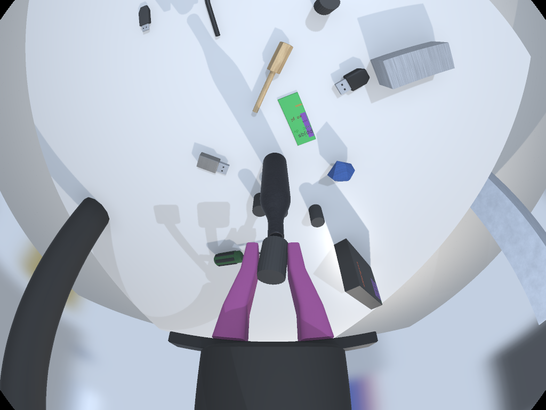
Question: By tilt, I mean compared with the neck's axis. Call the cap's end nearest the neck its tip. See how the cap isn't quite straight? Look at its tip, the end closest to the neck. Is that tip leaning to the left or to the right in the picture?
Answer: Right

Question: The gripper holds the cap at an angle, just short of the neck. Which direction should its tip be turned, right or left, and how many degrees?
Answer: Left, 7 degrees

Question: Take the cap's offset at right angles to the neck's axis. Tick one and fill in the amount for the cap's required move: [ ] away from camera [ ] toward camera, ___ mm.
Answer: Away from camera, 2.9 mm

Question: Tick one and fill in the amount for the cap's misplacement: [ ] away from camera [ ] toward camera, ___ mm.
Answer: Toward camera, 2.9 mm
